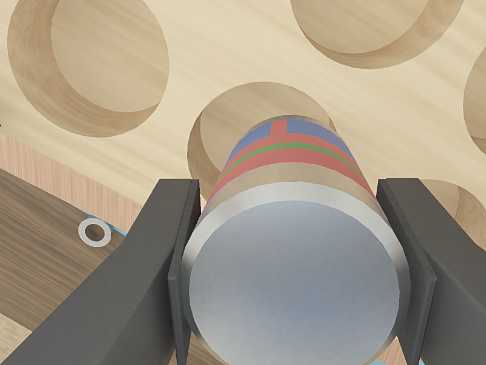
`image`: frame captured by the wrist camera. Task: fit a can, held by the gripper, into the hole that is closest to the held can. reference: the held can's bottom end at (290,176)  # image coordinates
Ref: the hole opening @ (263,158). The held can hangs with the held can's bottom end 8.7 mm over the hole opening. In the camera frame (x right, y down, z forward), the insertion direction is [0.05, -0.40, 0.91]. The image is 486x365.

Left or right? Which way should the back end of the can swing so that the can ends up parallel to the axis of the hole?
Right
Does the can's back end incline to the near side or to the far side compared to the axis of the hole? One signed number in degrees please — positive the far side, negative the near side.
-6.5
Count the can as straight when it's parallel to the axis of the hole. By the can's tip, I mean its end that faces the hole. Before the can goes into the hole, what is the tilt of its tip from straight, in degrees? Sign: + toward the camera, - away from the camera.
-6.5°
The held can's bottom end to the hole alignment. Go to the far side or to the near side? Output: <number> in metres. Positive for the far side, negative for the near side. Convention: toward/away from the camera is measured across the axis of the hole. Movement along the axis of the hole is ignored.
-0.0023
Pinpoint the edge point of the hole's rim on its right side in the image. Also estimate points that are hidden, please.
(340,155)
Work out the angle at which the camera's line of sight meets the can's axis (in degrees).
16.5°
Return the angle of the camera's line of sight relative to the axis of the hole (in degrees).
20.7°
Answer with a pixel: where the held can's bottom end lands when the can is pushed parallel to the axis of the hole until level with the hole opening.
(288,165)
